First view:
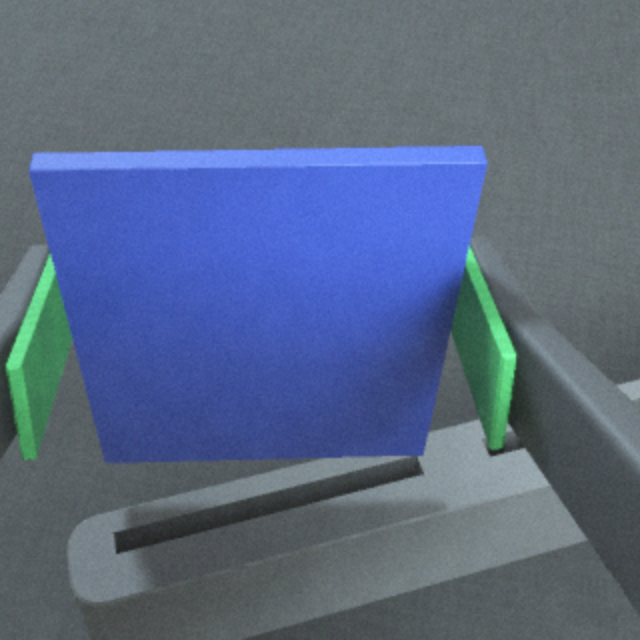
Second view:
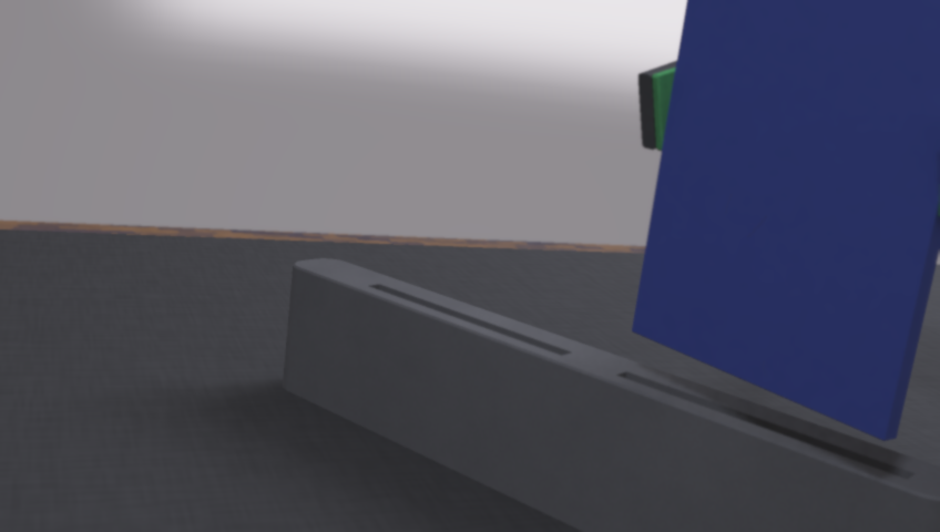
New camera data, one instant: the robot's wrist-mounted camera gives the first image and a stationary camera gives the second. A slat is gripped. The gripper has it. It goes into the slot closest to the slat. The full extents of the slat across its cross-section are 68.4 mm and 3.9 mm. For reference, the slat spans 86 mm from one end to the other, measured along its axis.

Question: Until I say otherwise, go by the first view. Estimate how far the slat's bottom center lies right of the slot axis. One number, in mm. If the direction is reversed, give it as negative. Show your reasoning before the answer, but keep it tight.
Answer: Bottom at [264, 451], slot at [272, 502]
Gap along the axis ≈ 10.7 mm
Pushed straight in, it lands at [265, 476]
Its miss has a component of 7.4 px left
Scale that way ≈ 4.5 px/mm
Offset = 7.4 / 4.5 = 1.6 mm
Answer: -1.6
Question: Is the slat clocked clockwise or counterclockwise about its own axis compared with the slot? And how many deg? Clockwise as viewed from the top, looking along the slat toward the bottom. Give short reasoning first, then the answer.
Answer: Across its bottom, its midline runs from [106, 455] to [422, 447]
Matched to the slot, that would run from [106, 490] to [412, 415]
So it's rolled about 14° clockwise
Answer: 14 degrees clockwise
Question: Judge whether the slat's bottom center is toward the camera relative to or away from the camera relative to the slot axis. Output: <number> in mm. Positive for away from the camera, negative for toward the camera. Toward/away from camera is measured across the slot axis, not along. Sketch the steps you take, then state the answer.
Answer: The first view: bottom at [264, 451], slot at [272, 502]
The second view: bottom at [749, 379], slot at [753, 420]
Let g be the gap along the axis, d the offset away from the first view's camera, and s the offset to the right in the first view
s ≈ -1.6 mm
In the first view it looks 10.3 mm out along the axis: 0.45 g + 0.89 d + 0.01 s = 10.3
In the second view it looks 8.3 mm out along the axis: 0.95 g - 0.26 d + 0.19 s = 8.3
Solving: g = 10.7 mm, d = 6.2 mm
Answer: +6.2
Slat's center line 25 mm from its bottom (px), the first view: [263, 386]
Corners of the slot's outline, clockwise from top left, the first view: [113, 532], [416, 455], [424, 474], [116, 554]
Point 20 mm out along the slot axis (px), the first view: [272, 455]
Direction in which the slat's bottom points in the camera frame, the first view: [0.00, 0.73, 0.68]
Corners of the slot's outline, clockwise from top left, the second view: [615, 375], [626, 371], [915, 473], [907, 479]
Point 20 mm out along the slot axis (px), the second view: [770, 333]
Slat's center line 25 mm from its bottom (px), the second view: [771, 266]
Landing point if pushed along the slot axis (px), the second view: [740, 426]
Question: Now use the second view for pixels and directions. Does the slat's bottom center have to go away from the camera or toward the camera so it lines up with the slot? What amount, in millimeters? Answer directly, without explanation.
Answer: 5.9 mm away
